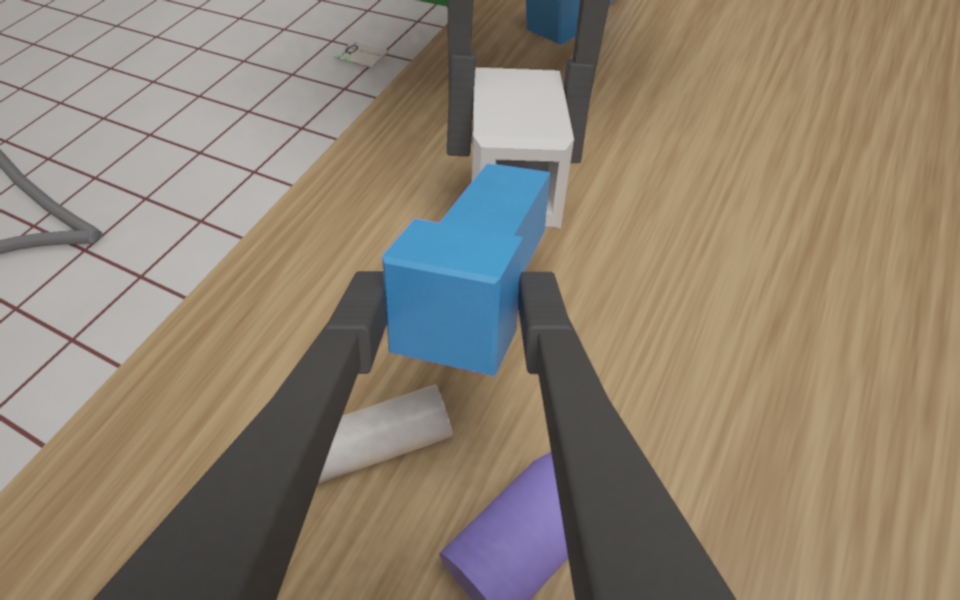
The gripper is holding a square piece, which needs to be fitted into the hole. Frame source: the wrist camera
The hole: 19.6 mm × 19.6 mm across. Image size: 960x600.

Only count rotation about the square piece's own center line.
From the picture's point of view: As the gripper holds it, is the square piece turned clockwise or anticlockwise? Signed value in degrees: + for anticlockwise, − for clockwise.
-1

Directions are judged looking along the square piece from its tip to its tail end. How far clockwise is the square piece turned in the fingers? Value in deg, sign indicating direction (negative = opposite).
-1

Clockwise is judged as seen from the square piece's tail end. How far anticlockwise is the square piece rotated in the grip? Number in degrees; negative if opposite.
-1
